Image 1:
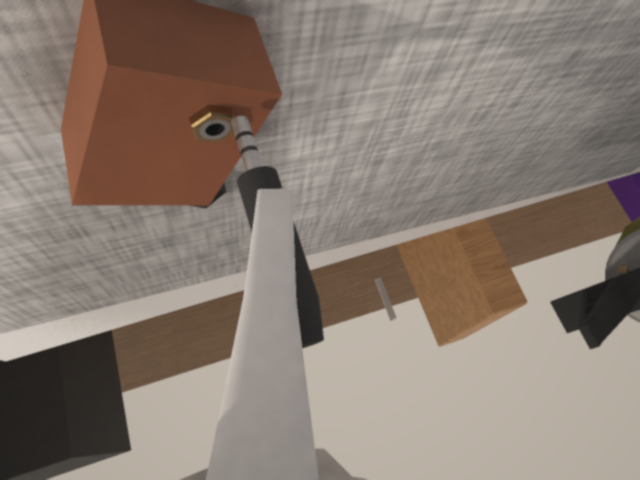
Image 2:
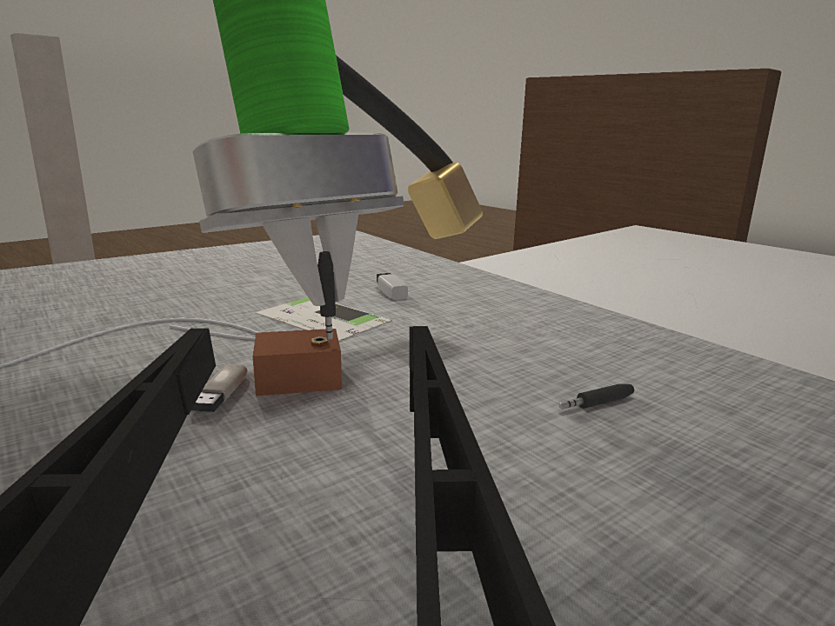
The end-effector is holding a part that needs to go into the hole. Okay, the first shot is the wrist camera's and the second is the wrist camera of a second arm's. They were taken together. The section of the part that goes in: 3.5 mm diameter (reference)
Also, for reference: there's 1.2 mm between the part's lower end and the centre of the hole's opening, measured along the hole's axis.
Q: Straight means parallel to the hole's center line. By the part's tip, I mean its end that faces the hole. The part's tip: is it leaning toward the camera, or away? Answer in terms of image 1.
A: toward
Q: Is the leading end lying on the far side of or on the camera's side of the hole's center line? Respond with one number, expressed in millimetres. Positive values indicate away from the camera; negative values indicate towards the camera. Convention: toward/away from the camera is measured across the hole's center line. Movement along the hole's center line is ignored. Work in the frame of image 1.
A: -3
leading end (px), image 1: (239, 119)
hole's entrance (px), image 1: (215, 129)
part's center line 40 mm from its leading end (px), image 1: (296, 303)
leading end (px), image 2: (329, 339)
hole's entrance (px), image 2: (319, 339)
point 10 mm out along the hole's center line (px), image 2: (318, 322)
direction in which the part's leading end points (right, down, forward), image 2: [0.00, 0.94, 0.34]
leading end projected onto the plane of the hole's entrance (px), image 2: (329, 341)
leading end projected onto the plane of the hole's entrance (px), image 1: (237, 114)
